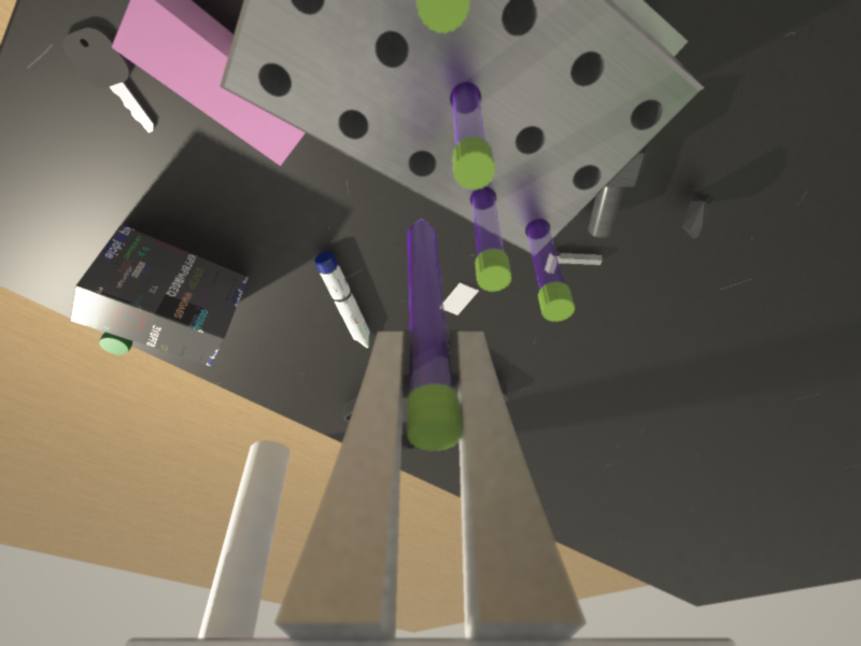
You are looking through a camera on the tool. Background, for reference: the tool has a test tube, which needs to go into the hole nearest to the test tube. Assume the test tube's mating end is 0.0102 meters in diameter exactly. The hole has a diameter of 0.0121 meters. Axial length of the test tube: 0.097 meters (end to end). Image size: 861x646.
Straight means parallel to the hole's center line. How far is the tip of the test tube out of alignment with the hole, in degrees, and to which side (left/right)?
2.7 degrees, left
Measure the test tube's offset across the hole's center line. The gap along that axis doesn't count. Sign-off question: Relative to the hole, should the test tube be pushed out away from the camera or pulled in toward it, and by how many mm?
In toward the camera, 4.3 mm
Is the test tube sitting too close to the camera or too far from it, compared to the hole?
Too far
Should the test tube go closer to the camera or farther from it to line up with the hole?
Closer
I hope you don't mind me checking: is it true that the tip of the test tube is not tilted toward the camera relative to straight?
Yes
